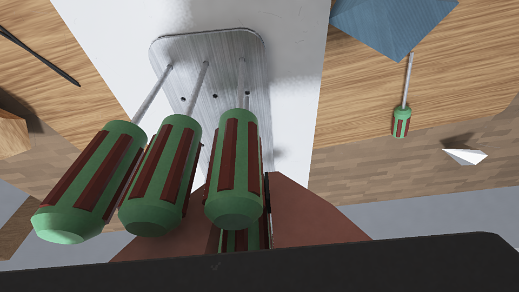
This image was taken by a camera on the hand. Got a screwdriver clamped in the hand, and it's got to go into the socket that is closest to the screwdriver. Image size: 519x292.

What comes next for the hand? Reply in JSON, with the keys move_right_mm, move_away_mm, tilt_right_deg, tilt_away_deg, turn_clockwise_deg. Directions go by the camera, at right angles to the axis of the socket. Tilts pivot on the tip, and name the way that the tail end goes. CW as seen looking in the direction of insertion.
{"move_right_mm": 0.0, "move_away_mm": 0.2, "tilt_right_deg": 0, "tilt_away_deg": 0, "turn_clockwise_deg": 0}
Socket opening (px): (247, 93)
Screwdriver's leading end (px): (247, 97)
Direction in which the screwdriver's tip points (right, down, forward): [-0.06, -0.69, 0.72]
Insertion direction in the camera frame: [-0.05, -0.69, 0.72]
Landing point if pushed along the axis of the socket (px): (247, 92)
